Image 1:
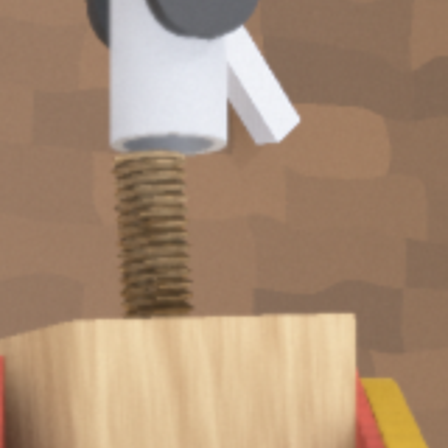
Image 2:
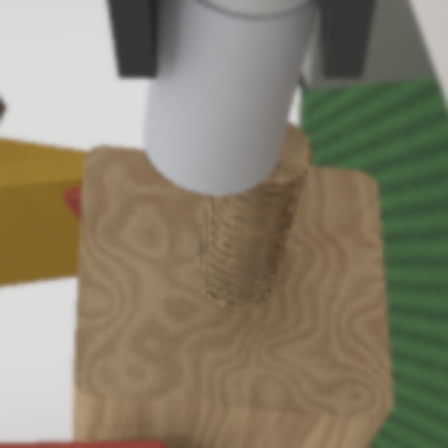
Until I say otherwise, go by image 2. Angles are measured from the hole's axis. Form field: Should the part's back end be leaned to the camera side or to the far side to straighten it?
The back end should be leaned 3° to the far side.

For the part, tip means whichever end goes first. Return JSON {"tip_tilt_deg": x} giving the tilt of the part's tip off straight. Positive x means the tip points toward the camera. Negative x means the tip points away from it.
{"tip_tilt_deg": -3}

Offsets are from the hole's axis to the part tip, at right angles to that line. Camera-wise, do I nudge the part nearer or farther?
nearer

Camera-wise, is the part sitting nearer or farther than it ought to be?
farther

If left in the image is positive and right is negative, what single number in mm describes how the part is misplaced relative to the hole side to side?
-4.8 mm

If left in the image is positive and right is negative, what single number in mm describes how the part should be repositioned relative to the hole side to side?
+4.8 mm

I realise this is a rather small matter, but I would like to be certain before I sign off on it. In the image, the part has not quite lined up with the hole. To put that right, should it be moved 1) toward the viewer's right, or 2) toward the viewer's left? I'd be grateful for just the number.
2
